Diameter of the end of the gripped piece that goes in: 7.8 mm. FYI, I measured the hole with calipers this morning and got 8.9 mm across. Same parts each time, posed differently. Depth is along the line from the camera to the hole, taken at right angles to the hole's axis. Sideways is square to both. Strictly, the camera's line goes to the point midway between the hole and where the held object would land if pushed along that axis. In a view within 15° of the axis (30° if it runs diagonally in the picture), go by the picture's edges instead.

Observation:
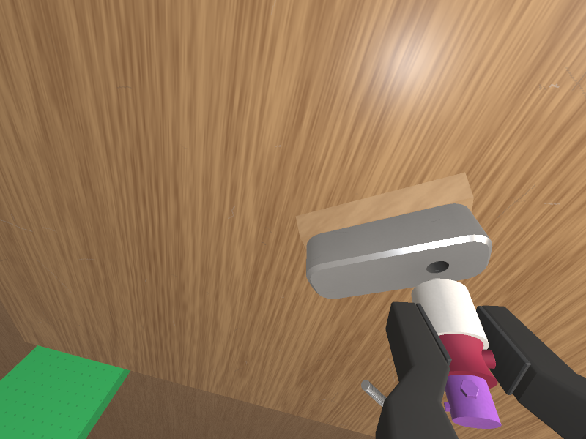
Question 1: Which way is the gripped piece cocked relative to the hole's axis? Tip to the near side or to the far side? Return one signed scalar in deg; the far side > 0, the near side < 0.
+5
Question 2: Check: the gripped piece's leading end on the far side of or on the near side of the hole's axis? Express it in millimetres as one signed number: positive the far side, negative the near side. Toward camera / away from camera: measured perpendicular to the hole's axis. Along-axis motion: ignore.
+1
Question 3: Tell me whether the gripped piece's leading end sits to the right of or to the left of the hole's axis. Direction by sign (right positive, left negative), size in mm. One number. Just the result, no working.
-3

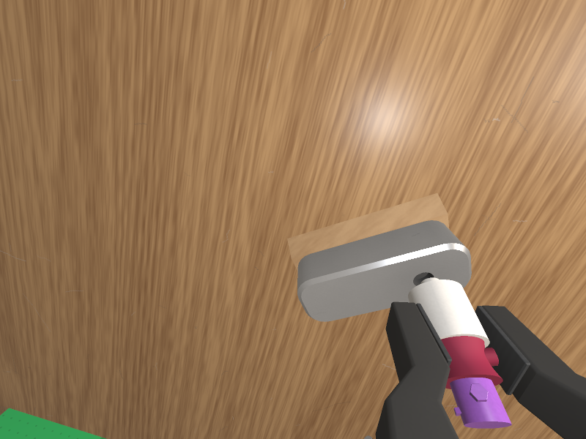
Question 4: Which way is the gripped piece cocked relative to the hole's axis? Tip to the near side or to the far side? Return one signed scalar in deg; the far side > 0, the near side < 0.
-10
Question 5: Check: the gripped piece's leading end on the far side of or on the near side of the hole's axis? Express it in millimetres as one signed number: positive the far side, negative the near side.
-3
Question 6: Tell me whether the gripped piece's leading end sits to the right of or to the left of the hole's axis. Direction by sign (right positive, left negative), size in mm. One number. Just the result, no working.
+2

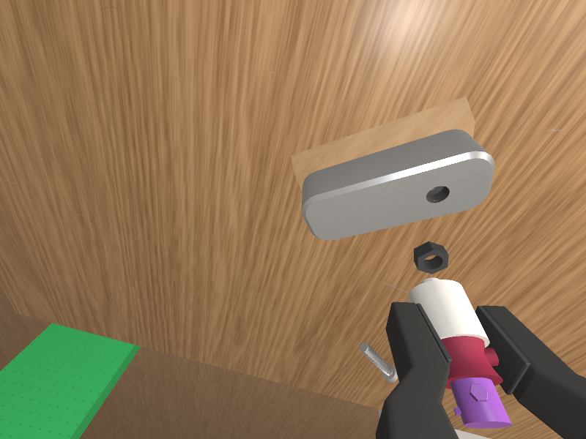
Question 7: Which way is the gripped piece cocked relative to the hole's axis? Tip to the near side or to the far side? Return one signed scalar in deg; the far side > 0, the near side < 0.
0
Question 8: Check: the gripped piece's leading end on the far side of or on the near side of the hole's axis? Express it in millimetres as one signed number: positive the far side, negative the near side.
+22
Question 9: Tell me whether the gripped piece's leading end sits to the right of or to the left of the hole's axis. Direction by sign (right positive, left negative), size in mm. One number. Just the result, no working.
-18

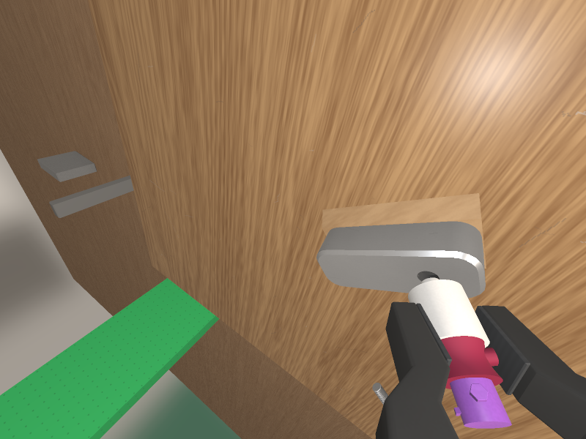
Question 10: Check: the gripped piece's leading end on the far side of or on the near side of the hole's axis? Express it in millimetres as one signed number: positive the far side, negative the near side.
-7
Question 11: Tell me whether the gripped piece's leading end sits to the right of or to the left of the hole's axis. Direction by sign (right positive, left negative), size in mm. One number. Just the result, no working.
+1

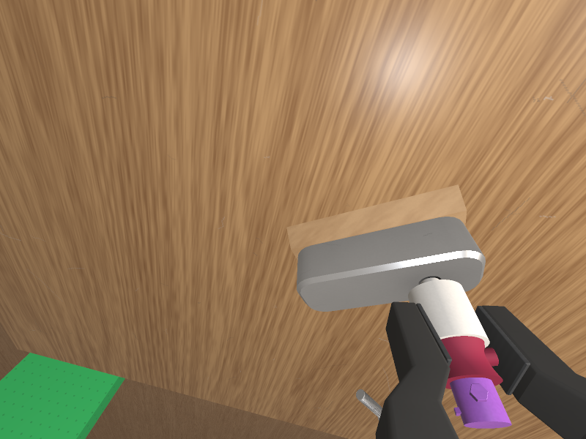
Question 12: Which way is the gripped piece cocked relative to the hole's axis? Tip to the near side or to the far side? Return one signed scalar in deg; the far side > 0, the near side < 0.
0
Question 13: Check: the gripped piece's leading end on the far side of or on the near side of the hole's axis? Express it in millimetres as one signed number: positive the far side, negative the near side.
0
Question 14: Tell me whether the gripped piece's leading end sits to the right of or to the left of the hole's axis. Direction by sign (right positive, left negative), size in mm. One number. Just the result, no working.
0

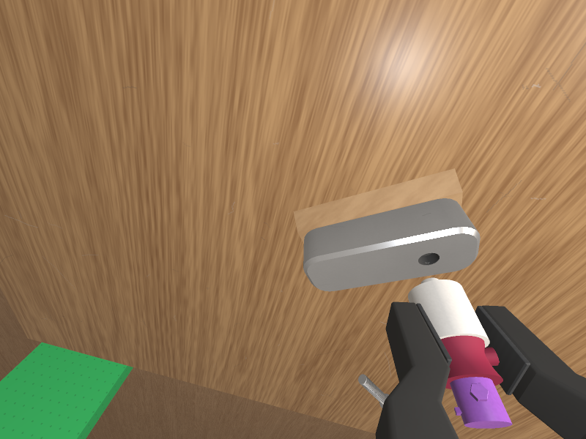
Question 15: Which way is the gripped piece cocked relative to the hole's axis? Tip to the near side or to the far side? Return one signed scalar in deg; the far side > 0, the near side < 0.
0
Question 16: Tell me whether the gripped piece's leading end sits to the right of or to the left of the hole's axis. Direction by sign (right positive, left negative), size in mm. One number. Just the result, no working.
-3

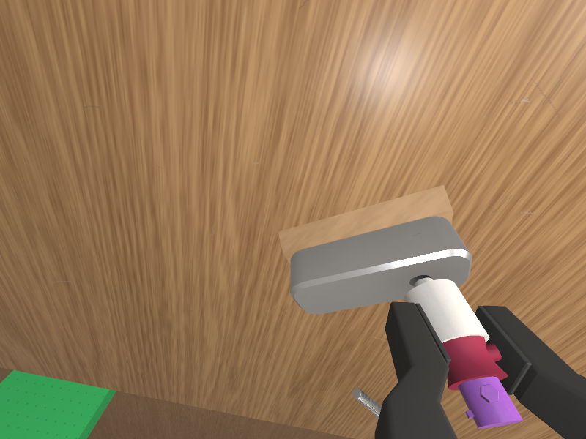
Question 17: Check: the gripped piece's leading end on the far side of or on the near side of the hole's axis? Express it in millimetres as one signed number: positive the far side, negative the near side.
-2
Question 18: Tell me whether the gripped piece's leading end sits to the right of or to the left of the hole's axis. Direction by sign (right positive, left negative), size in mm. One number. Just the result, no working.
+1

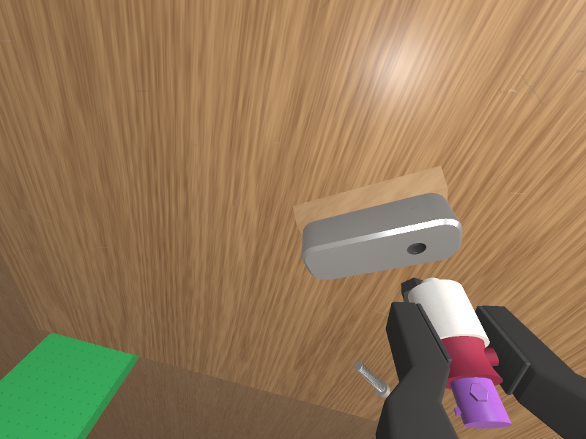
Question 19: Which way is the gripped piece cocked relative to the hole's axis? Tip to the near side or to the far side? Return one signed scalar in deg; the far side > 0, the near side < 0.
0
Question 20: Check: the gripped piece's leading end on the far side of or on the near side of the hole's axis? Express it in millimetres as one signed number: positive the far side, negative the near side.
-4
